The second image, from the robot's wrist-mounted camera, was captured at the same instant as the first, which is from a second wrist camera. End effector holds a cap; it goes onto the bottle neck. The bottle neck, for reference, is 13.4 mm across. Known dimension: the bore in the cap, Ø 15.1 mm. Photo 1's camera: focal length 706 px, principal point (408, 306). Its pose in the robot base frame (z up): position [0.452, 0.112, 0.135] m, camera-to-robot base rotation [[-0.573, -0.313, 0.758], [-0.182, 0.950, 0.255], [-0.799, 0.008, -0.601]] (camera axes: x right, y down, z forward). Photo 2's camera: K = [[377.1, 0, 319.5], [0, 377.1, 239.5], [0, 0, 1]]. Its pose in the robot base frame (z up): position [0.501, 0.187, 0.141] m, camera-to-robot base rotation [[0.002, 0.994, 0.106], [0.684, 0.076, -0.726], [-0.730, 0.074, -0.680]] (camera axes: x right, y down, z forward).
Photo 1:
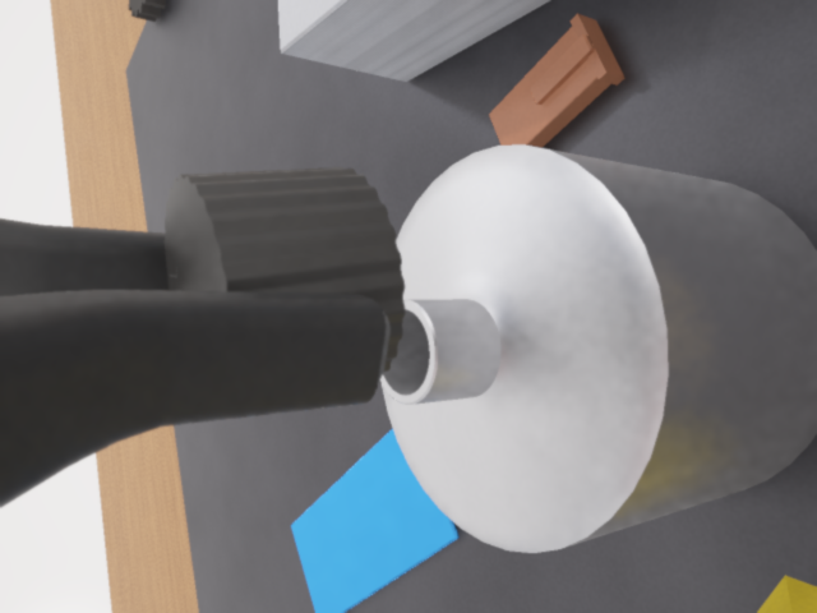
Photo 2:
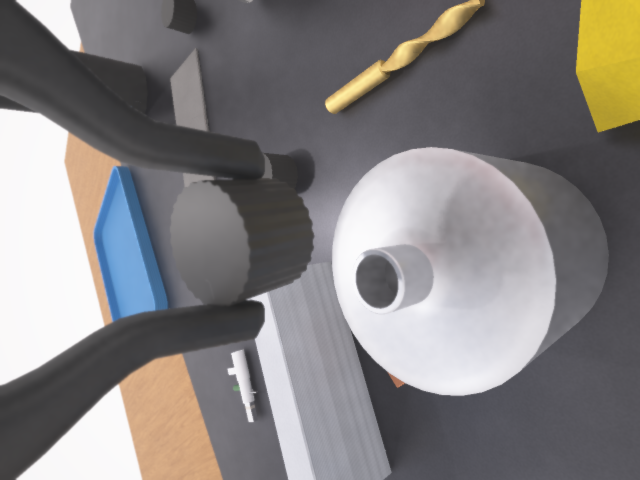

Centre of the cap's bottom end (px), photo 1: (350, 276)
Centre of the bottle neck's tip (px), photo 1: (402, 352)
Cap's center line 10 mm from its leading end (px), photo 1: (250, 289)
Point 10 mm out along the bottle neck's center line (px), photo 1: (334, 356)
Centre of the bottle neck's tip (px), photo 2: (375, 281)
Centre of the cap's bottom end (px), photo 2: (271, 232)
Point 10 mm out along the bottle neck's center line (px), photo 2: (341, 289)
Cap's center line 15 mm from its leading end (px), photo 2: (206, 245)
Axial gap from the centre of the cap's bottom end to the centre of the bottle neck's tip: 16.3 mm
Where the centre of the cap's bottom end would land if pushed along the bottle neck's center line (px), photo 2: (331, 228)
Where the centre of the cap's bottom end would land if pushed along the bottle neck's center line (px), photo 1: (474, 279)
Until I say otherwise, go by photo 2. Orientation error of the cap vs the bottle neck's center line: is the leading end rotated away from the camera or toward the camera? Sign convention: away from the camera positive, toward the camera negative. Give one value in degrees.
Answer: 8
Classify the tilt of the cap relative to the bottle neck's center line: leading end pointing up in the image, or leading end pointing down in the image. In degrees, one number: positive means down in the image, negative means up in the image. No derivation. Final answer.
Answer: -6
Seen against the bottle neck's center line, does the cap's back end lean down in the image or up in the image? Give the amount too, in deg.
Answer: Down, 6°
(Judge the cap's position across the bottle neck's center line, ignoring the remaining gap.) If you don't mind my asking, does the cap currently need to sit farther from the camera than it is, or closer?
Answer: closer
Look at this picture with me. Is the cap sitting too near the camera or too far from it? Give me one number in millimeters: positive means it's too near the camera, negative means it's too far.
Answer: -10.2 mm
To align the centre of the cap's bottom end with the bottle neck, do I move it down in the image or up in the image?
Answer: Down
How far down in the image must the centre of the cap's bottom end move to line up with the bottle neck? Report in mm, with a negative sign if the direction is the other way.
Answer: 12.5
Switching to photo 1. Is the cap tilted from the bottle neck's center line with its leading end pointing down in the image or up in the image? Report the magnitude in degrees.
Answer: Up, 7°
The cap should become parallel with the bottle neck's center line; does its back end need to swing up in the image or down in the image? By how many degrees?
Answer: Up, 7°
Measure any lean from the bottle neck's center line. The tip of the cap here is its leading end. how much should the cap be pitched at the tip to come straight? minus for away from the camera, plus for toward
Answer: -7°
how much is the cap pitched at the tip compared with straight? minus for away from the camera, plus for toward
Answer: +7°
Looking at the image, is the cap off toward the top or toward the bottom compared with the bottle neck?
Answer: It's off toward the top of the image.
